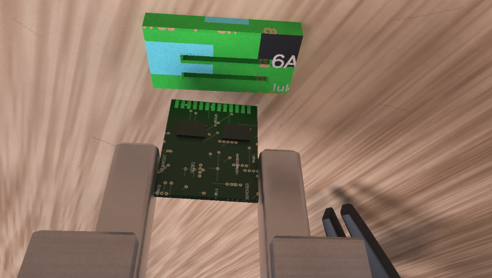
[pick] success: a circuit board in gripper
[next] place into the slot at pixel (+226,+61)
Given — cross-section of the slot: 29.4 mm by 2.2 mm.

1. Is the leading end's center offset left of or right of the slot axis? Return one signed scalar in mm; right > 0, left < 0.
-4

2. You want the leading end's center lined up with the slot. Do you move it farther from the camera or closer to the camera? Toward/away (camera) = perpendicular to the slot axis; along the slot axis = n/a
closer

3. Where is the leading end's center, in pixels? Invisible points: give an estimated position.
(214, 103)

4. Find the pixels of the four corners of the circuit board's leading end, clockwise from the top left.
(171, 98), (257, 105), (256, 108), (171, 102)

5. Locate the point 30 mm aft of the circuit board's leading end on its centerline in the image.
(208, 179)

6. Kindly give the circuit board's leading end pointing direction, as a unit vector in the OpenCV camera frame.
[0.01, -0.79, 0.61]

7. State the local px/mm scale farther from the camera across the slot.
2.3

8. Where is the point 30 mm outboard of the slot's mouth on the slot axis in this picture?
(225, 132)

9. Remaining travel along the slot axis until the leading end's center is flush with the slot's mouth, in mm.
11 mm

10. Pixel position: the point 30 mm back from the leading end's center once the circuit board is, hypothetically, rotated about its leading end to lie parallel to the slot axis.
(211, 181)

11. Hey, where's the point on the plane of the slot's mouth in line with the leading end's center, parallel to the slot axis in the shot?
(215, 80)
